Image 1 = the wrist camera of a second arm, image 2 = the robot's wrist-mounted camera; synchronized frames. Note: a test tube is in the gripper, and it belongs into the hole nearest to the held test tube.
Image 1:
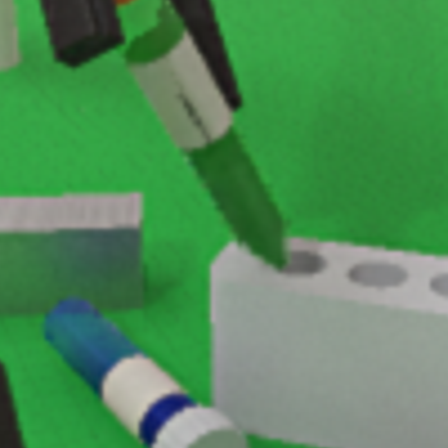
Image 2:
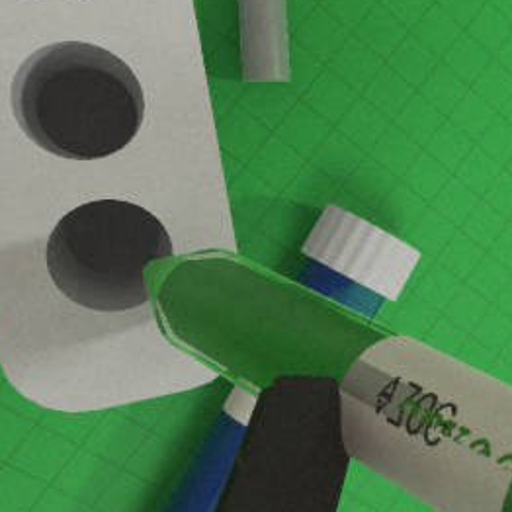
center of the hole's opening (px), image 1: [298, 263]
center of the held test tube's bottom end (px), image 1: [281, 265]
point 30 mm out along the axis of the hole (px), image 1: [299, 150]
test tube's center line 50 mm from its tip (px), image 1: [194, 113]
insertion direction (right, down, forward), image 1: [-0.02, 0.92, 0.39]
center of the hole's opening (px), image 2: [111, 255]
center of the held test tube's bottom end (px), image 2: [155, 271]
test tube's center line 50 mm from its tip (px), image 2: [408, 410]
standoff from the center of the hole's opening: 1.0 mm
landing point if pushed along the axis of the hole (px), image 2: [154, 270]
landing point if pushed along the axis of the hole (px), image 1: [281, 269]
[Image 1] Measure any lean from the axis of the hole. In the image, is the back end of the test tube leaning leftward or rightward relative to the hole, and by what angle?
Leftward, 22°
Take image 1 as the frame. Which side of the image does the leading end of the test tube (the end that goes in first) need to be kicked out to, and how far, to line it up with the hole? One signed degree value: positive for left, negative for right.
22°
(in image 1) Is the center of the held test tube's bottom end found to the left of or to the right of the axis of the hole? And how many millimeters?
left, 4.2 mm
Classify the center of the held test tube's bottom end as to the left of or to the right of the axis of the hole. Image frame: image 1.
left
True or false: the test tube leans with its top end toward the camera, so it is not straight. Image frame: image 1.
True
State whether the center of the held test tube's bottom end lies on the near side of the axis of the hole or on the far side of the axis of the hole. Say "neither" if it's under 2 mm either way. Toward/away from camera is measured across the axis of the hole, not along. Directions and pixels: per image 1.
near side
